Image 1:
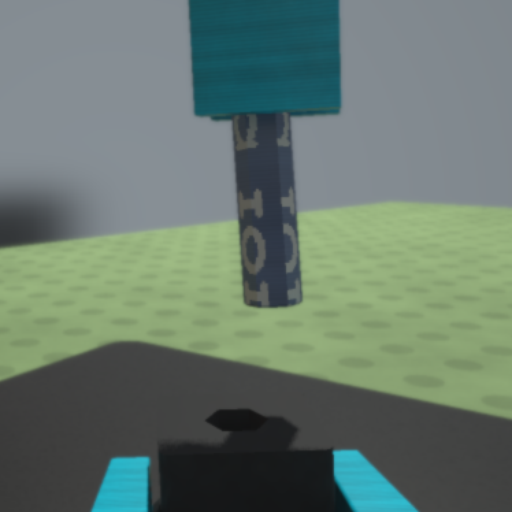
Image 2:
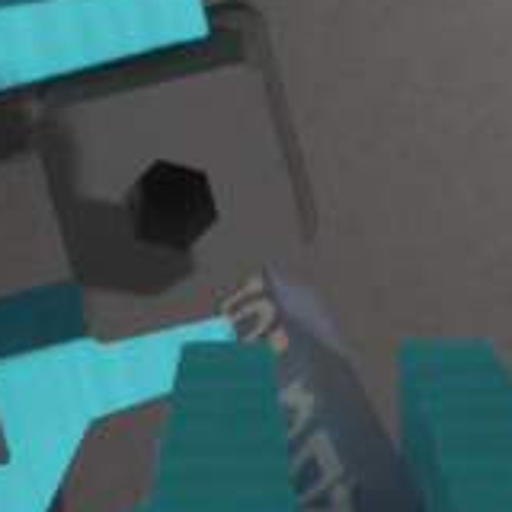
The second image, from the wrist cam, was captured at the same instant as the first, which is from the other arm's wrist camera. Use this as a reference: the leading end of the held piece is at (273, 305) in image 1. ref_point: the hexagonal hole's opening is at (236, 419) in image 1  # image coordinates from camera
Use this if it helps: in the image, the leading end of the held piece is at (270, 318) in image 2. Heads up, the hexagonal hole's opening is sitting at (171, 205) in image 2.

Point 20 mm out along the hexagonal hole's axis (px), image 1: (230, 274)
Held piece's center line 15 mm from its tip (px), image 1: (266, 200)
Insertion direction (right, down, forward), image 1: [0.06, 0.99, 0.09]
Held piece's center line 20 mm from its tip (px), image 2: (311, 418)
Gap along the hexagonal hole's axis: 13.9 mm
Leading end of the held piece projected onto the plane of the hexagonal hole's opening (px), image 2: (265, 258)
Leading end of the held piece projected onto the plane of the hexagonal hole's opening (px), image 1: (276, 399)
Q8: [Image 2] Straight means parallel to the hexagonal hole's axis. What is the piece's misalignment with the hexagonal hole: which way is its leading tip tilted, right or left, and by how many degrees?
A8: Left, 6 degrees
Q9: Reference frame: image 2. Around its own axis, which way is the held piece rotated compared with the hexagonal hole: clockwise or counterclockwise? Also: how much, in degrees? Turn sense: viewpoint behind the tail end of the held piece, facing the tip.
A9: Clockwise, 9 degrees
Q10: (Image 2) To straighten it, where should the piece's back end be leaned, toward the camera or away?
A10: It should be leaned away from the camera.
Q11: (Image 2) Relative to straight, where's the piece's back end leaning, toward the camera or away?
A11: It's leaning toward the camera.
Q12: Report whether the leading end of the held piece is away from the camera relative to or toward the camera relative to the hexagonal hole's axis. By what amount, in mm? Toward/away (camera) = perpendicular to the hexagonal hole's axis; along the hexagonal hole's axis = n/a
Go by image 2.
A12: Away, 4.5 mm
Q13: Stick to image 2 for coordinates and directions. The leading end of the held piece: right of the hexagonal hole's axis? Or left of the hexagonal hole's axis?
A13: Right
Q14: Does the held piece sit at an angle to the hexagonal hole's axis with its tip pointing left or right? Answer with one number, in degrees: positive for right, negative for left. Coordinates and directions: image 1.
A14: 1
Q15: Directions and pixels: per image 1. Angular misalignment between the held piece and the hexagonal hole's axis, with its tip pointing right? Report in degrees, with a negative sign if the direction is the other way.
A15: 1
